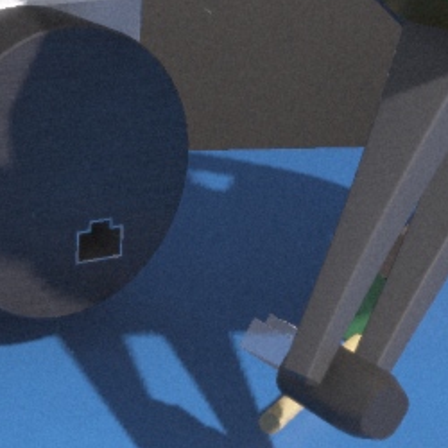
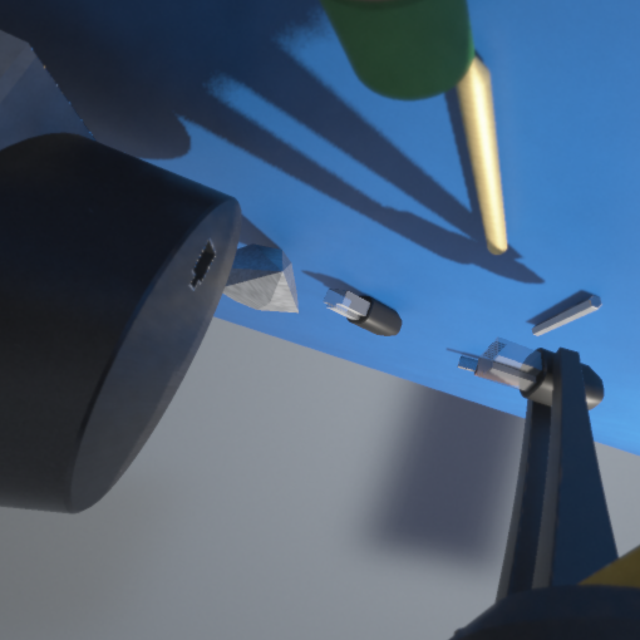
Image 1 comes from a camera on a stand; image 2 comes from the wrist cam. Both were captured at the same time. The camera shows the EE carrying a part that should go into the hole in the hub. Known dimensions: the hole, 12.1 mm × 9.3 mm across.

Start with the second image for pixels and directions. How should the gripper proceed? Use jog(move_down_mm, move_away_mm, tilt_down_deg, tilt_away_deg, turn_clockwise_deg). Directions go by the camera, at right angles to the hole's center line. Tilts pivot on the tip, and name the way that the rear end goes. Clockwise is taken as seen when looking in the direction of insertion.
jog(0.2, 0.1, 0, -1, -31)
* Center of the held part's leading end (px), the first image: (264, 340)
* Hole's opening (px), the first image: (99, 244)
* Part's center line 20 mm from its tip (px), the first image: (322, 375)
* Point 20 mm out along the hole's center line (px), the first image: (142, 269)
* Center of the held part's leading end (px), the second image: (487, 356)
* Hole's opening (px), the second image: (204, 262)
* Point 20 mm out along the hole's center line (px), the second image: (305, 296)
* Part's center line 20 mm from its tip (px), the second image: (544, 376)
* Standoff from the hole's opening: 67.9 mm
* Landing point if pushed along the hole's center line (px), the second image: (204, 261)
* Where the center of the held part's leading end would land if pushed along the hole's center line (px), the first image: (99, 244)
